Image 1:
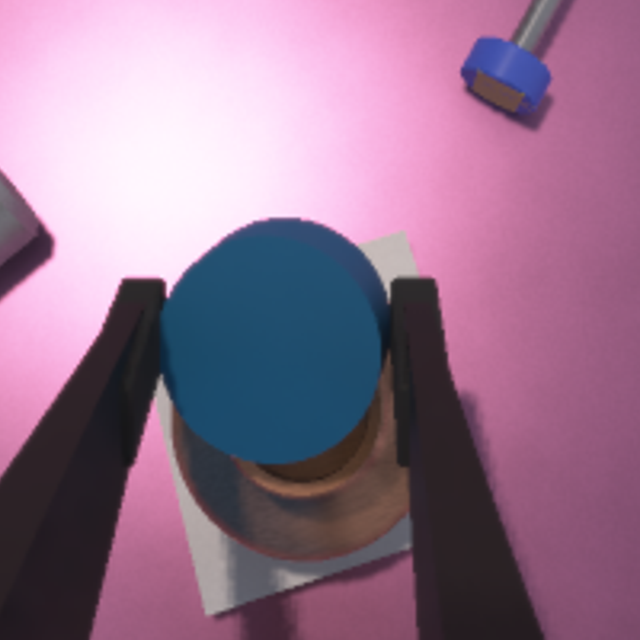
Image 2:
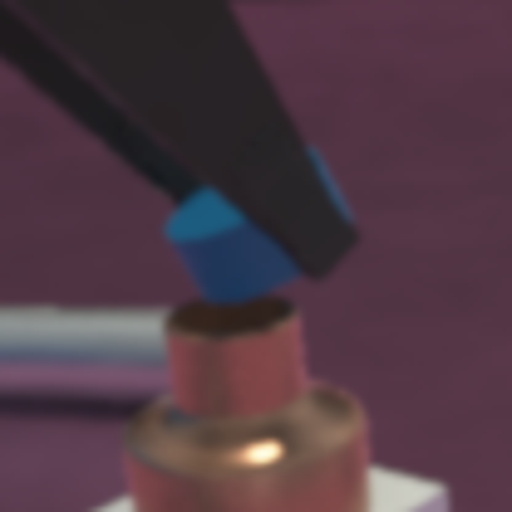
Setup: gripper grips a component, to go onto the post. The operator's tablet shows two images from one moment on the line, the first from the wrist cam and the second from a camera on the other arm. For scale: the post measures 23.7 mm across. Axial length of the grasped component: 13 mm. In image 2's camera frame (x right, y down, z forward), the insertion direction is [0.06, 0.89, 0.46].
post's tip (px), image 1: (301, 409)
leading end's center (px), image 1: (287, 321)
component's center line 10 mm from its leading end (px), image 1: (272, 342)
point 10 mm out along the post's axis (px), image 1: (298, 408)
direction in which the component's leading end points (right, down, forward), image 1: [0.14, -0.01, 0.99]
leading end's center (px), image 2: (276, 257)
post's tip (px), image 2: (230, 314)
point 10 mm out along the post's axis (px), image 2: (223, 260)
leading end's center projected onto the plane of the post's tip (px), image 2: (281, 296)
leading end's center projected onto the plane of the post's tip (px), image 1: (289, 326)
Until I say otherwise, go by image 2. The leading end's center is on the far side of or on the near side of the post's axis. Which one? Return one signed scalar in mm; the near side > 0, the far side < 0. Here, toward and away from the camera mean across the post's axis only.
-7.2
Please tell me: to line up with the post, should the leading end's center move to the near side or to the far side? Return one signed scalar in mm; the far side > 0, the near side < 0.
-7.2
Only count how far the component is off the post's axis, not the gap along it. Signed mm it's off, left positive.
-9.3 mm
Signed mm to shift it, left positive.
9.3 mm
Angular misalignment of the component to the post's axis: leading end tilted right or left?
right
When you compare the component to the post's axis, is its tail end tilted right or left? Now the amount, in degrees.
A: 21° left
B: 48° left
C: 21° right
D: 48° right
A
